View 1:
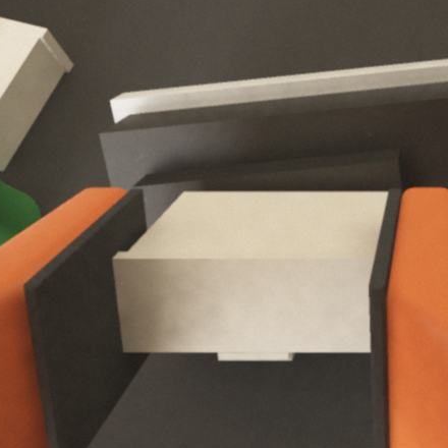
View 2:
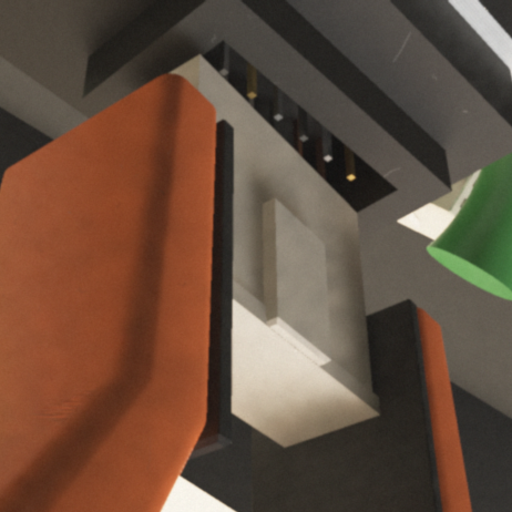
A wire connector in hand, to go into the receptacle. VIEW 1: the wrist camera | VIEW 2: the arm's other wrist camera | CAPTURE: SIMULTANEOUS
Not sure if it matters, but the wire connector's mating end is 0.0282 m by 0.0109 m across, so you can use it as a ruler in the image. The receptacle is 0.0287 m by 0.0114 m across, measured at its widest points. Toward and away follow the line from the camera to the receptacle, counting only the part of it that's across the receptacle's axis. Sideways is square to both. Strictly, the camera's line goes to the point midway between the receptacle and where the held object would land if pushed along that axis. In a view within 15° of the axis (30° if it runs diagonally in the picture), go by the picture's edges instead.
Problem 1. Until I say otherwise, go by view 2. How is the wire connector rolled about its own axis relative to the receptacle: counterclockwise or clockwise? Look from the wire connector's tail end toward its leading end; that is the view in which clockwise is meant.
Clockwise

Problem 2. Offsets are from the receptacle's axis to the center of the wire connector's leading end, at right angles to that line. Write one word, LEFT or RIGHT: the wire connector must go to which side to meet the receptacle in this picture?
RIGHT

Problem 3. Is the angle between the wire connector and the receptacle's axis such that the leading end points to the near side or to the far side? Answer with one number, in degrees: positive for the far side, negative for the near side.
0
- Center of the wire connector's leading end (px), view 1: [289, 229]
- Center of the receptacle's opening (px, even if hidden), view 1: [275, 241]
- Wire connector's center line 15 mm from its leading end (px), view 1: [269, 269]
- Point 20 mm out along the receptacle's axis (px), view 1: [246, 298]
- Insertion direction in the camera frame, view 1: [0.00, -0.31, 0.95]
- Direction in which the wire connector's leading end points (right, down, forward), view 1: [0.00, -0.31, 0.95]
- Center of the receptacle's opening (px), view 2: [276, 147]
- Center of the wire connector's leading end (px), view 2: [243, 160]
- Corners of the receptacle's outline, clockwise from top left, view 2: [142, 100], [223, 40], [398, 189], [319, 233]
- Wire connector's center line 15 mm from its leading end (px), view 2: [242, 272]
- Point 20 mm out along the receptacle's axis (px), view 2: [280, 296]
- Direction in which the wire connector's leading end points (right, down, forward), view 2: [0.00, -0.81, 0.59]
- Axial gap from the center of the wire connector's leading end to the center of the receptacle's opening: 2.3 mm
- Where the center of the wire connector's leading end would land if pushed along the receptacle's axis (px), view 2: [243, 145]
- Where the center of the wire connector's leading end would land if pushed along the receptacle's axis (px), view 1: [292, 223]
